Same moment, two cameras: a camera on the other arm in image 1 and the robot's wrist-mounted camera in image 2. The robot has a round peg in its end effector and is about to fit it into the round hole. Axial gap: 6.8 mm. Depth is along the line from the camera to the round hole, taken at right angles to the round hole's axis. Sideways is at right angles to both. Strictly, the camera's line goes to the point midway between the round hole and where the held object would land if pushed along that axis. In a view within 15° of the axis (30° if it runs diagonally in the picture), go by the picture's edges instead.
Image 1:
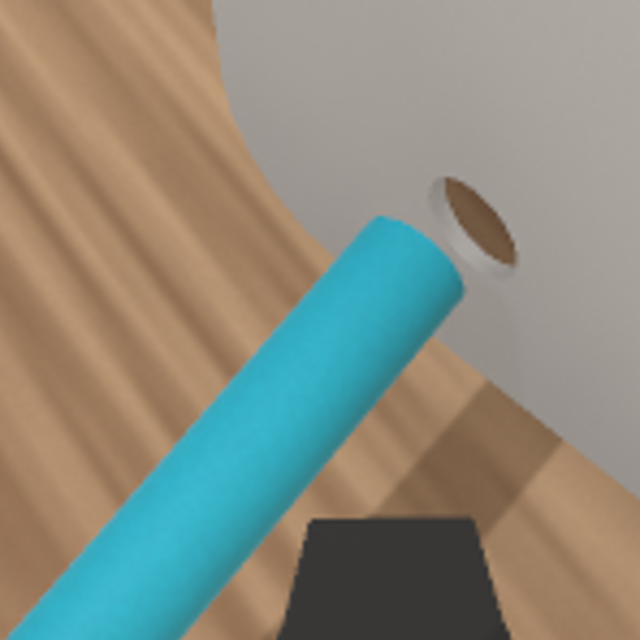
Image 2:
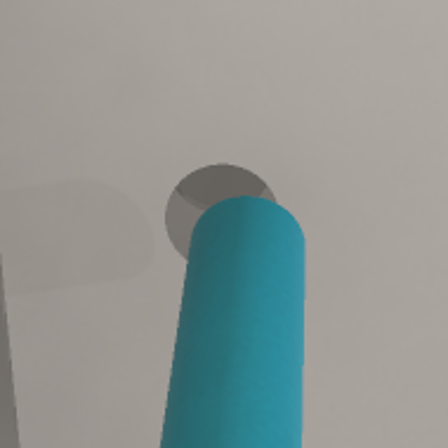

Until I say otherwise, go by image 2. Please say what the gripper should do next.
Tilt the round peg's rear end 4° to the right and 9° toward the viewer, pivoting on its leading end. Shift the round peg 2.1 mm to the left. Then push it straight in.
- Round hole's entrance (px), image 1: [472, 228]
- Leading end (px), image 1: [414, 261]
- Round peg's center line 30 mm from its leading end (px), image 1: [177, 541]
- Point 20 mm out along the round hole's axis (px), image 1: [293, 372]
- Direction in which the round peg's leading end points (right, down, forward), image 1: [0.60, -0.67, 0.45]
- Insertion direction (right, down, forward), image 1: [0.72, -0.54, 0.43]
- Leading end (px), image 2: [247, 246]
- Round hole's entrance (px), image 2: [222, 218]
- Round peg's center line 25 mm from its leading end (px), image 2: [232, 431]
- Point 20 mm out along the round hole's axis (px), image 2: [224, 310]
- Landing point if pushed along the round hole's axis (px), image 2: [245, 218]
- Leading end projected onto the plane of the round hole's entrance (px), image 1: [473, 213]

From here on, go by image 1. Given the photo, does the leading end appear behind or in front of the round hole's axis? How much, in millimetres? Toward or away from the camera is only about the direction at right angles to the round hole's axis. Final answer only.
In front, 1.9 mm

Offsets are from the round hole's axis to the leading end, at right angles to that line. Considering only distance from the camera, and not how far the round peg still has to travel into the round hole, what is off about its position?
It is too close to the camera
